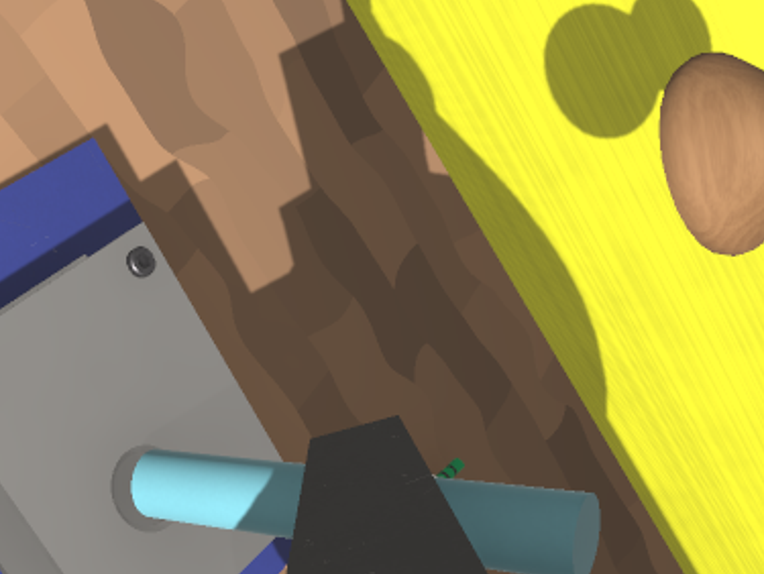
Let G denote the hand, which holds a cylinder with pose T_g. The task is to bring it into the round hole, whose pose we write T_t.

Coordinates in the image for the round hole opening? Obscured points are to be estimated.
(149, 488)

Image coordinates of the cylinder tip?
(154, 483)

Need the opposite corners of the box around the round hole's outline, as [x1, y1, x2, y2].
[117, 451, 179, 525]

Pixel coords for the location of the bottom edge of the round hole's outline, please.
(154, 525)

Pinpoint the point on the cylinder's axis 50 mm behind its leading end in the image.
(424, 517)

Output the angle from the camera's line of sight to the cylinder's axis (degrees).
51°

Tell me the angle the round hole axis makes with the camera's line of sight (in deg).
33°

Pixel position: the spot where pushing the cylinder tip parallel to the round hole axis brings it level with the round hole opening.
(143, 484)

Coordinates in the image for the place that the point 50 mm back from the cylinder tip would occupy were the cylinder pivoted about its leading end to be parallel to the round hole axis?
(361, 450)

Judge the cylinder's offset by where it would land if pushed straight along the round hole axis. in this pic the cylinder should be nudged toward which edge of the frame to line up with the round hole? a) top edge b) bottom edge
b

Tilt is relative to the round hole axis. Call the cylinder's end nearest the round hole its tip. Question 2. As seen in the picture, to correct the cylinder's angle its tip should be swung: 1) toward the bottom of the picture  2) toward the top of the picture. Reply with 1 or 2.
1

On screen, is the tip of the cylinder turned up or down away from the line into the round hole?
up

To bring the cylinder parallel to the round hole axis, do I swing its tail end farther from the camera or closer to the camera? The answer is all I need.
Closer

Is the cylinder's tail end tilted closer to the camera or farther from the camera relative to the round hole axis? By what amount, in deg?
Farther, 16°

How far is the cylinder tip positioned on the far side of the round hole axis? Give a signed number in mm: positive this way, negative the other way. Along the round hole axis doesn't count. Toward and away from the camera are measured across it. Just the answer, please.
-1

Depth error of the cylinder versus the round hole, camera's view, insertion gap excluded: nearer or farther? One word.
nearer
